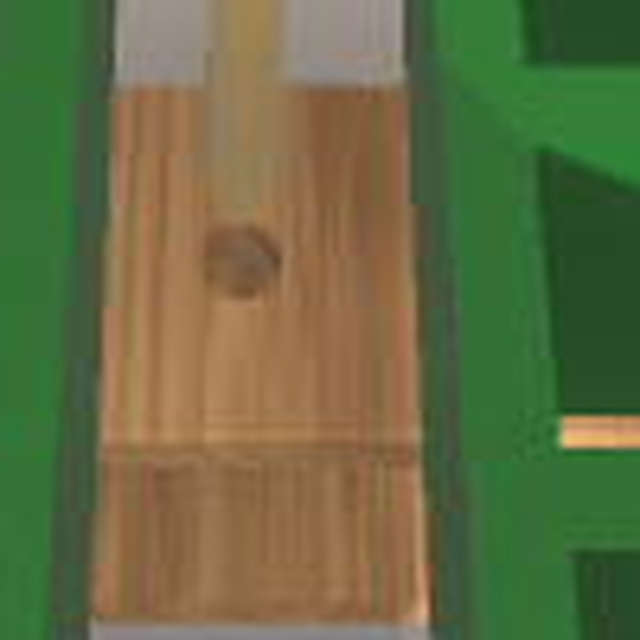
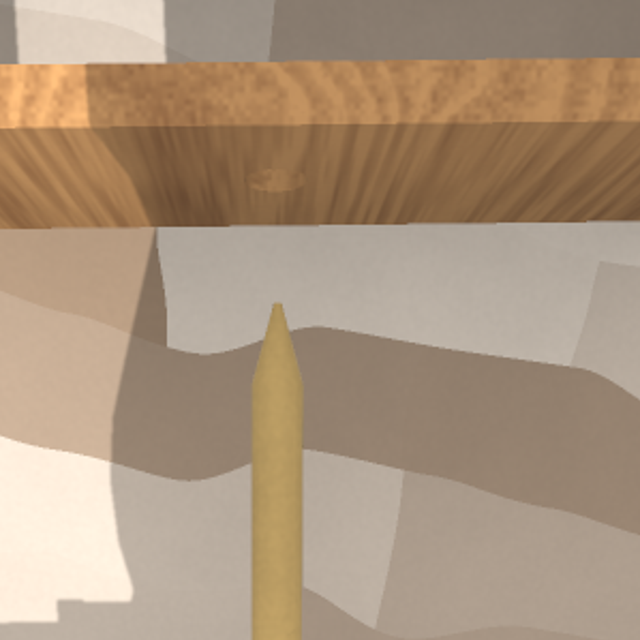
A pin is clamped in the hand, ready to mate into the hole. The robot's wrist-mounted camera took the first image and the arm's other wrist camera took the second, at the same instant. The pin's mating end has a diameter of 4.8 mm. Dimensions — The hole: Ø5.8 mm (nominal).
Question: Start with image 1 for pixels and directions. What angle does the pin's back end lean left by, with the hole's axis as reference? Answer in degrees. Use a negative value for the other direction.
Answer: -1
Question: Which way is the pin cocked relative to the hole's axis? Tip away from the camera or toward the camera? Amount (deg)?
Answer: 2 degrees away
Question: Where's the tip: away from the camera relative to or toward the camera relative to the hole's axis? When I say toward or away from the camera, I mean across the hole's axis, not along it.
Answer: Toward
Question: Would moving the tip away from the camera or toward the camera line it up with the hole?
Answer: Away
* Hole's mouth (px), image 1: [240, 260]
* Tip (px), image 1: [240, 221]
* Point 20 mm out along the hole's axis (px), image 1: [239, 110]
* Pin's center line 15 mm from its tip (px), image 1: [243, 107]
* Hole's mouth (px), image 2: [276, 180]
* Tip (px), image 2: [277, 303]
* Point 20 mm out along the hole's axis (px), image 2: [279, 408]
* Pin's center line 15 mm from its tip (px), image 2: [277, 473]
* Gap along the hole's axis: 1.1 cm
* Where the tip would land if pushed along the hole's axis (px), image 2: [275, 168]
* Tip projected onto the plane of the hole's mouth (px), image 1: [241, 301]
